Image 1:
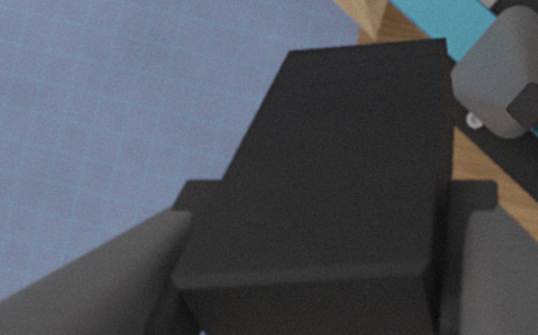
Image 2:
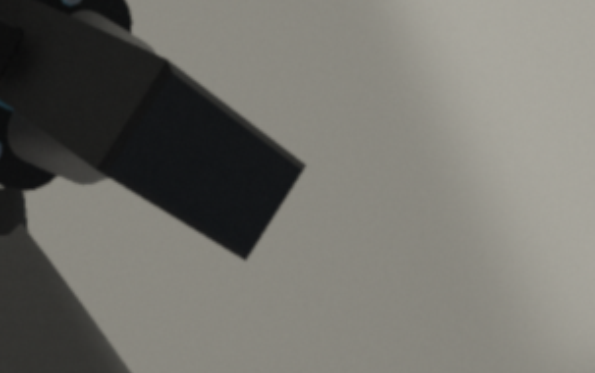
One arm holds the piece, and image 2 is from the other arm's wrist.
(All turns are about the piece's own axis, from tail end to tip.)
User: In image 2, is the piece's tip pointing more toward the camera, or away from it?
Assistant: Toward

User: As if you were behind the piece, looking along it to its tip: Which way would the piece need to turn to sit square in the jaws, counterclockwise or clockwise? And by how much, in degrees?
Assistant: 5° clockwise
